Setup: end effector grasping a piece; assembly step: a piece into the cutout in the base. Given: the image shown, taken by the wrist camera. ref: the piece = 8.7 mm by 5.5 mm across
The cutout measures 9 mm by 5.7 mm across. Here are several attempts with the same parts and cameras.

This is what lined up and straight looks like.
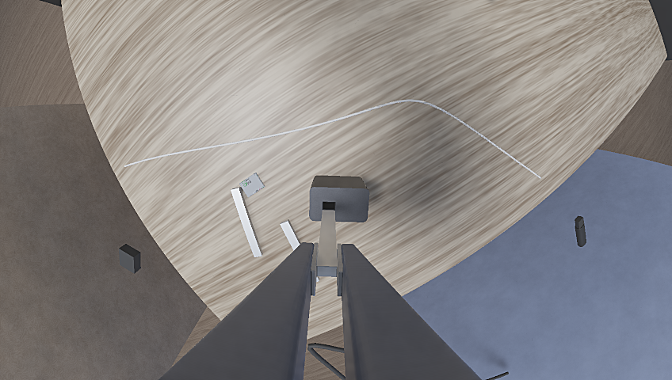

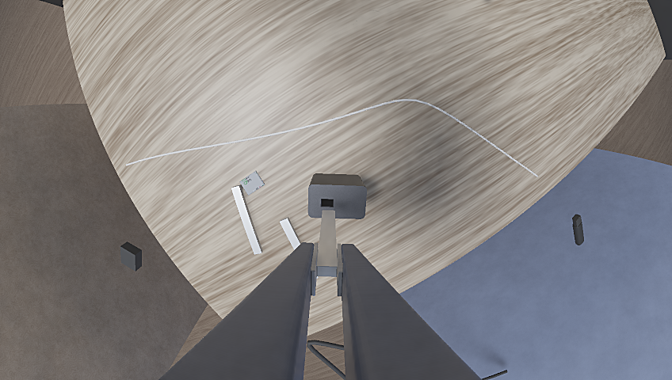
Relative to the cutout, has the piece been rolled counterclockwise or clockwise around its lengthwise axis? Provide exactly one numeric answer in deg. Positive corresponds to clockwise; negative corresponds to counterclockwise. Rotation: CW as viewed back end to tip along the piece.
0
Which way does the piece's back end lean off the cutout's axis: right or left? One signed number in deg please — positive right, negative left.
0
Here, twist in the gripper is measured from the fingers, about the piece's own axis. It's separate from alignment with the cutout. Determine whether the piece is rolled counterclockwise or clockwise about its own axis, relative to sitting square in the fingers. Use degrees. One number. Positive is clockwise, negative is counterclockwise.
0
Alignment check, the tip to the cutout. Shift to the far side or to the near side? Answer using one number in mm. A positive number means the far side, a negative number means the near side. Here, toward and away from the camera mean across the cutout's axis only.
-0.8
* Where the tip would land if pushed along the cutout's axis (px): [328, 204]
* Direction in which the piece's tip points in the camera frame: [-0.02, -0.24, 0.97]

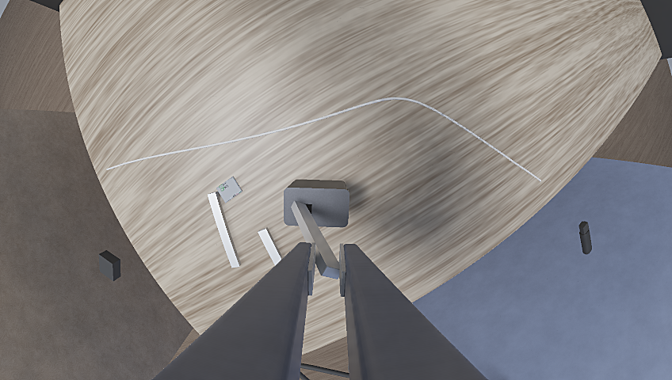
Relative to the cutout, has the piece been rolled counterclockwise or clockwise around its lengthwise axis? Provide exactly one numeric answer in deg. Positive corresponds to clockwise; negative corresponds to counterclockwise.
26
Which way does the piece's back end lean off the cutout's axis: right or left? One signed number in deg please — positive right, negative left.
18
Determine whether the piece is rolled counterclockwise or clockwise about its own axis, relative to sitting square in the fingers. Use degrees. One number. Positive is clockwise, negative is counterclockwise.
27
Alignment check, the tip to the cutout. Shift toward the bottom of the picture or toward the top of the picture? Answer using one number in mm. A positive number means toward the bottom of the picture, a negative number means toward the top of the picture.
2.8
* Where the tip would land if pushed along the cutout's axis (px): [298, 204]
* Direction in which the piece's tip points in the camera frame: [-0.32, -0.34, 0.88]

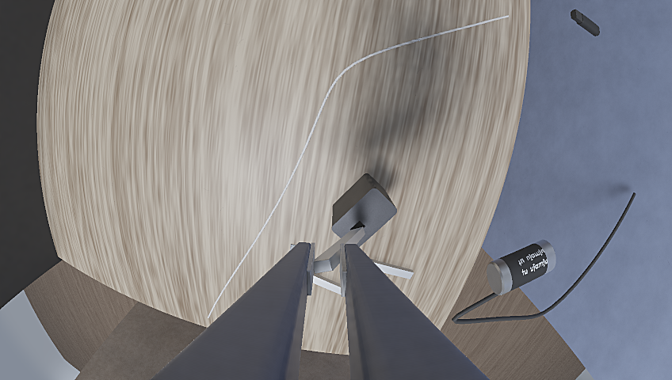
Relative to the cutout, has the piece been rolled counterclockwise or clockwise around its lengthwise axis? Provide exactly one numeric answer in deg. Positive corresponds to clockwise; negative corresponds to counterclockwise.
27
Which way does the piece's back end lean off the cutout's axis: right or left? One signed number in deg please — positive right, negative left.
-14
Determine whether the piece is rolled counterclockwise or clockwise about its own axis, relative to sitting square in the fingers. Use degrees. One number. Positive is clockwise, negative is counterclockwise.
-19
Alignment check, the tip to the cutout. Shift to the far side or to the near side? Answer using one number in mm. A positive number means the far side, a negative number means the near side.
2.2
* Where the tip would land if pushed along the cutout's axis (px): [357, 225]
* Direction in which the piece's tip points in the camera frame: [0.29, -0.04, 0.96]

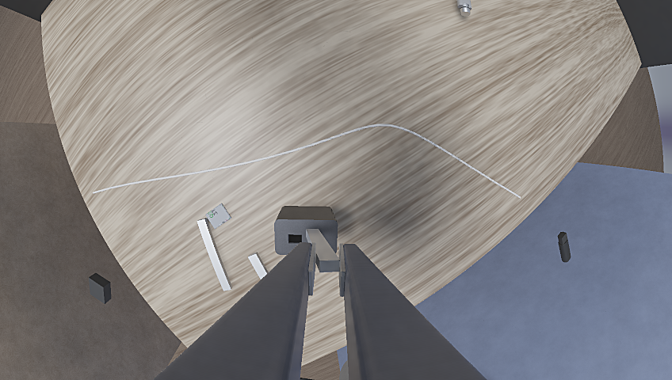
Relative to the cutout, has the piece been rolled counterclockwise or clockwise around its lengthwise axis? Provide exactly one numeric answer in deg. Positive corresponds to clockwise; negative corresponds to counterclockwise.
0
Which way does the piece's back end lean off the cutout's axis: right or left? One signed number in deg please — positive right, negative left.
5
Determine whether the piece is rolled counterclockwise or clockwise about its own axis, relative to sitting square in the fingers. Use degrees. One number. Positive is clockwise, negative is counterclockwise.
-1
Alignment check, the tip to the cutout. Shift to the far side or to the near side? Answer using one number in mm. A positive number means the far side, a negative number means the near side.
6.7
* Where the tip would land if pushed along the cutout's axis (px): [312, 231]
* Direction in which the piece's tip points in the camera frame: [-0.19, -0.03, 0.98]

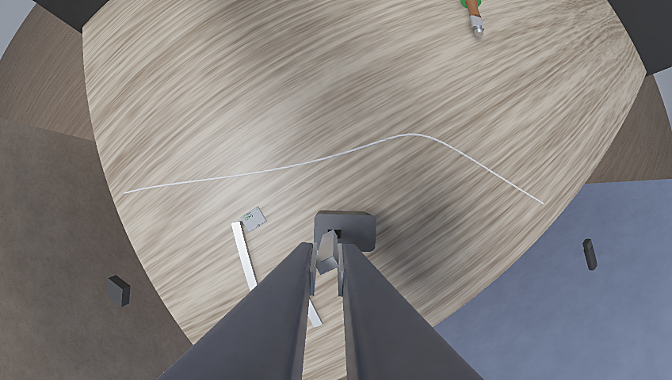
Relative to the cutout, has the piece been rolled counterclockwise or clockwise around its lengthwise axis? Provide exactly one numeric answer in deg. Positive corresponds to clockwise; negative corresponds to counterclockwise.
-29
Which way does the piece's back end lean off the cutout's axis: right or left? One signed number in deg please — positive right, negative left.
-1
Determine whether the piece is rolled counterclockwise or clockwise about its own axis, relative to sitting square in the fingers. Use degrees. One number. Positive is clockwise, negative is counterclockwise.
-29
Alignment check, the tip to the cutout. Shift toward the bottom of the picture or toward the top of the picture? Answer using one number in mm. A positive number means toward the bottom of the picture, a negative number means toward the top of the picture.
-0.1
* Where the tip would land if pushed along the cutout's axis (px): [329, 234]
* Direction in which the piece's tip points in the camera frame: [0.00, 0.00, 1.00]

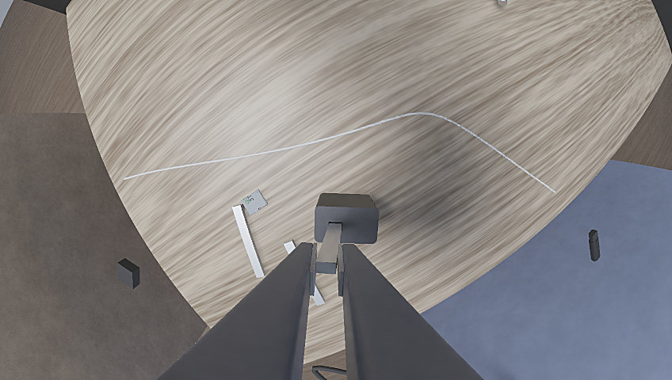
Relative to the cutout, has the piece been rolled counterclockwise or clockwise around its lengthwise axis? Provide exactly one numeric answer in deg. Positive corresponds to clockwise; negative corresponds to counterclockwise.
0
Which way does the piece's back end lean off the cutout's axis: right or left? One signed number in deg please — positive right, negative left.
-3
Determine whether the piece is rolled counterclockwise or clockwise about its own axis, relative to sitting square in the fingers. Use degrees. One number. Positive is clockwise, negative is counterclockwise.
0
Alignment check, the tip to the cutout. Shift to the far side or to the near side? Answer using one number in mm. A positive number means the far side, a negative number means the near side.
0.1
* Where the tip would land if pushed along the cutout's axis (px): [335, 226]
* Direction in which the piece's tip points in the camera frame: [0.05, -0.09, 0.99]

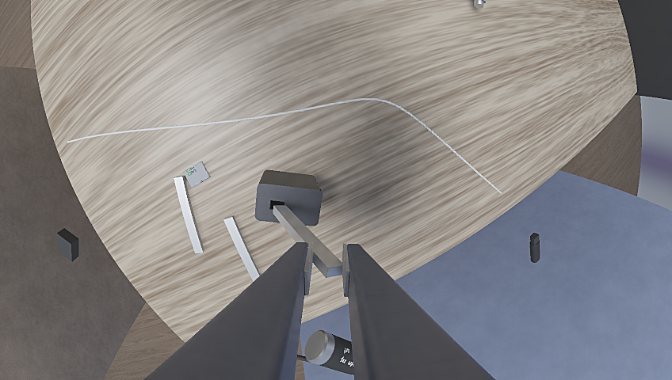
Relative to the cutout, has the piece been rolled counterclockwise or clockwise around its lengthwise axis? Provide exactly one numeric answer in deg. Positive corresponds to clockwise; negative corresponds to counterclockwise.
1
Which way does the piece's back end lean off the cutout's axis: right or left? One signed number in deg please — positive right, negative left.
20
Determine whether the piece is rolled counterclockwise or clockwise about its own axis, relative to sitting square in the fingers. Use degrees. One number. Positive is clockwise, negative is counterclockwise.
10
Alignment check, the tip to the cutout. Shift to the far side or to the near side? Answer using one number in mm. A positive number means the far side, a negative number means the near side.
-0.1
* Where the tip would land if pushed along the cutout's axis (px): [279, 205]
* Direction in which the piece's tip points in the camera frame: [-0.50, -0.30, 0.81]
